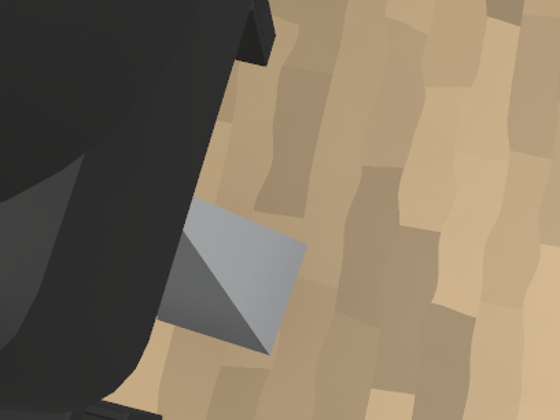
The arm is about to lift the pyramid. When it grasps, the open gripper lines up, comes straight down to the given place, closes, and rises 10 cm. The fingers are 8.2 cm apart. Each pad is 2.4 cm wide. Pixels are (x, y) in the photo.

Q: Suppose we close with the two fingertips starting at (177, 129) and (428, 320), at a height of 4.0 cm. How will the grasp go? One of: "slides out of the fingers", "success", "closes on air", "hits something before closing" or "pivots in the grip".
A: slides out of the fingers
